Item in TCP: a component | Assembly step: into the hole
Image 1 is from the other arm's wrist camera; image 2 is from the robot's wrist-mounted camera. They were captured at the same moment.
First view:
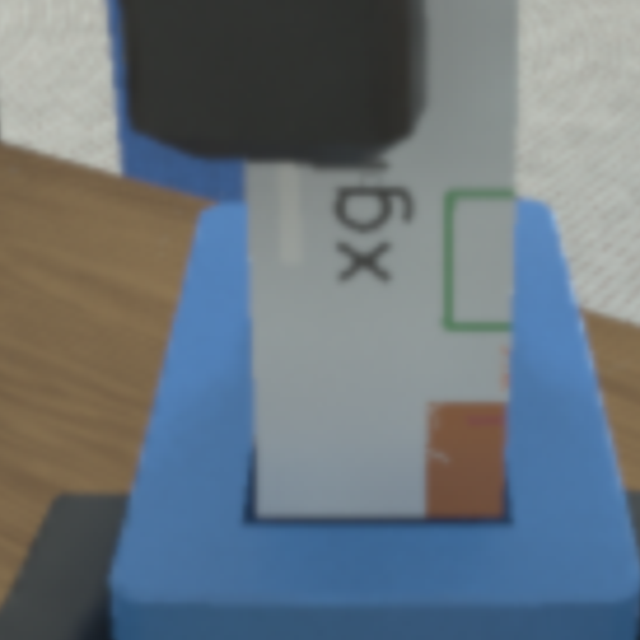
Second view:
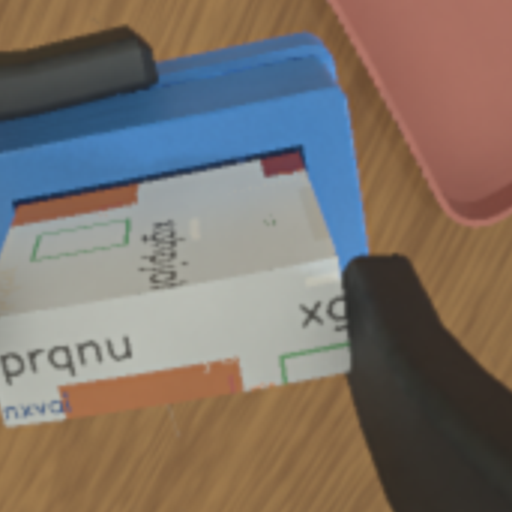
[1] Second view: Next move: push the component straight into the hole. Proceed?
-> Yes. It's lined up and straight, so slide it straight in.
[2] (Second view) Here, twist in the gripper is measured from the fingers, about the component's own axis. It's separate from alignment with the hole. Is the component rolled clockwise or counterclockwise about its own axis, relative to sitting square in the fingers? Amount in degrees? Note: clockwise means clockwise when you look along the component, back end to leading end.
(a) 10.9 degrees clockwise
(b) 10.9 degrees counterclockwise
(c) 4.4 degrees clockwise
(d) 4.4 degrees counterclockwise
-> b
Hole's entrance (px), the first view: [377, 355]
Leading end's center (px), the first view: [379, 353]
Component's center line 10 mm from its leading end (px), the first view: [379, 215]
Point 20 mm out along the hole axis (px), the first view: [373, 70]
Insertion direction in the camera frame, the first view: [0.08, 0.92, 0.38]
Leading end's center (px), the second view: [166, 227]
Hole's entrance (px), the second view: [166, 225]
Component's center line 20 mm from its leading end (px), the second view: [166, 293]
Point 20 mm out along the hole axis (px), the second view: [166, 290]
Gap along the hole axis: 0.2 mm
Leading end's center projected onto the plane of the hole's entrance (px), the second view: [166, 226]
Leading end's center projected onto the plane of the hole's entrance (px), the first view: [379, 355]
